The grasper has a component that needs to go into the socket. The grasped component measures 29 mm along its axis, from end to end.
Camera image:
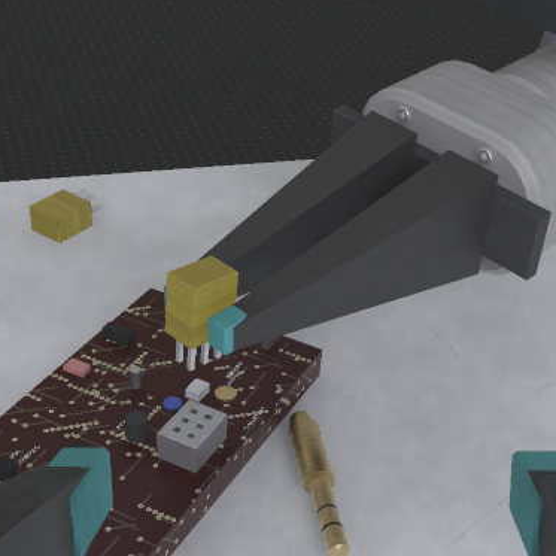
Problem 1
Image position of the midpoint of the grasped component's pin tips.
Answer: (198, 358)
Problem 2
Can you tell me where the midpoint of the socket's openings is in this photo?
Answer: (192, 422)
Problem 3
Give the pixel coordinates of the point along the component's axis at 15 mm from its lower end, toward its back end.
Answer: (200, 315)
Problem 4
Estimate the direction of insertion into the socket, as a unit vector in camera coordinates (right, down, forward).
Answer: [-0.08, 0.75, 0.65]
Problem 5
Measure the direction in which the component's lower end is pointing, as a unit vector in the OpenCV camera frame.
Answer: [-0.10, 0.78, 0.62]
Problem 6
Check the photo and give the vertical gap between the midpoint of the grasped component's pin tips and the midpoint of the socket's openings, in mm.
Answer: 24.4 mm
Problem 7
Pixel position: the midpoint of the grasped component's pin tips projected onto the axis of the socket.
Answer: (193, 359)
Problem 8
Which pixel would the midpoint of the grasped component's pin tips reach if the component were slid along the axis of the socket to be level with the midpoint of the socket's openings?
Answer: (197, 422)
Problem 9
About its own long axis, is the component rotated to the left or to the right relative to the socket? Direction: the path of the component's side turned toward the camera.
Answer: left
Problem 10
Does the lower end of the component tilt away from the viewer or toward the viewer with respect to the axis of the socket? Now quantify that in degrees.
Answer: toward, 2°
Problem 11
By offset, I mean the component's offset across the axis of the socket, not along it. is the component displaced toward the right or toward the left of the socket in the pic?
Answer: toward the right
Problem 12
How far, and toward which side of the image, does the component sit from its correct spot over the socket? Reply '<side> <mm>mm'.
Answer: right 1.4mm
